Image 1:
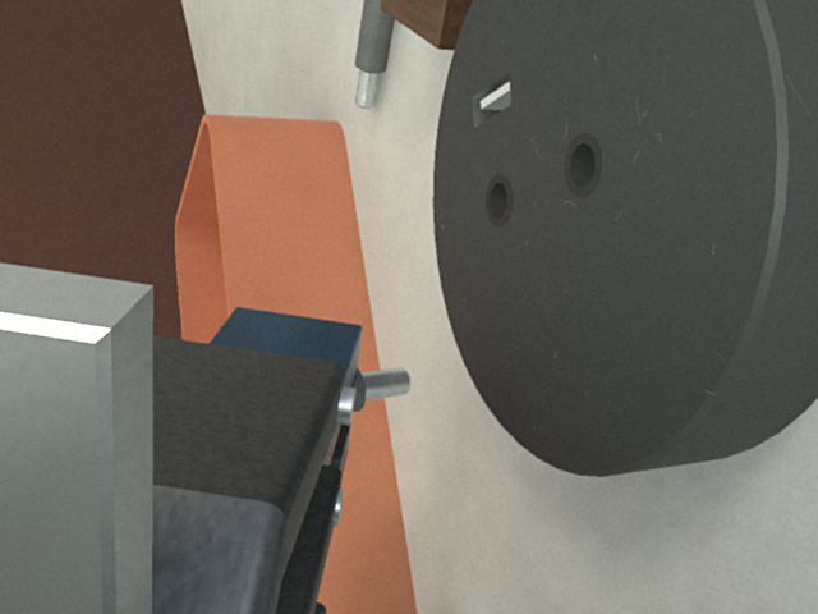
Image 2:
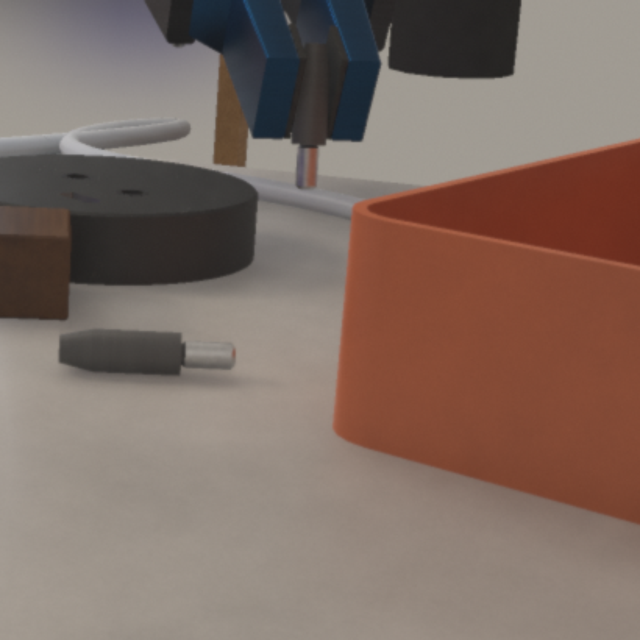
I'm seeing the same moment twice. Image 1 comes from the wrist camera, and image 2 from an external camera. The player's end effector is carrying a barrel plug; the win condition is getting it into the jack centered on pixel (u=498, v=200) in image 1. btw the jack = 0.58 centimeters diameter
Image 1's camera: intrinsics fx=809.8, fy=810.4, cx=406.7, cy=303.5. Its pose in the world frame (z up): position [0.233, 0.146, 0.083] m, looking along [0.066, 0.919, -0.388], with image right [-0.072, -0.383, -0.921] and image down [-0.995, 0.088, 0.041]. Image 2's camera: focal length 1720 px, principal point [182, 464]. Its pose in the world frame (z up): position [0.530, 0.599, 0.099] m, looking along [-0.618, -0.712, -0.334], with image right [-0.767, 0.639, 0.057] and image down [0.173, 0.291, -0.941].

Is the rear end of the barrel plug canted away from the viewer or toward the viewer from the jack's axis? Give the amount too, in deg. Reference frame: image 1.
toward, 6°

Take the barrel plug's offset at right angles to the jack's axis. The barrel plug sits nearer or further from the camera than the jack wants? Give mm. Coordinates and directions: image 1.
Further, 31.2 mm.

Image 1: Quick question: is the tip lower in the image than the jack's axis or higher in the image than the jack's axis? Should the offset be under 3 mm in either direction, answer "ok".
lower
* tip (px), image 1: [406, 380]
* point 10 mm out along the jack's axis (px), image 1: [443, 200]
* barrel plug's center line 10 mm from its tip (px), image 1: [360, 387]
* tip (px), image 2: [305, 189]
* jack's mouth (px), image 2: [132, 192]
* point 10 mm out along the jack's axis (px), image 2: [134, 153]
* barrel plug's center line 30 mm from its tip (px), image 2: [313, 66]
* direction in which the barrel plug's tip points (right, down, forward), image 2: [-0.04, 0.97, 0.23]
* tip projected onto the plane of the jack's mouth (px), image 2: [304, 207]
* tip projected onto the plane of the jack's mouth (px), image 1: [428, 378]

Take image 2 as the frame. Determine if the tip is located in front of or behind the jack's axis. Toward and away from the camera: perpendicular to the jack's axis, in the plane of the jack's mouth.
in front

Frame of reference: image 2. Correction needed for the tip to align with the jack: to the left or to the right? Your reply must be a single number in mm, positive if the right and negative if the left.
-43.7
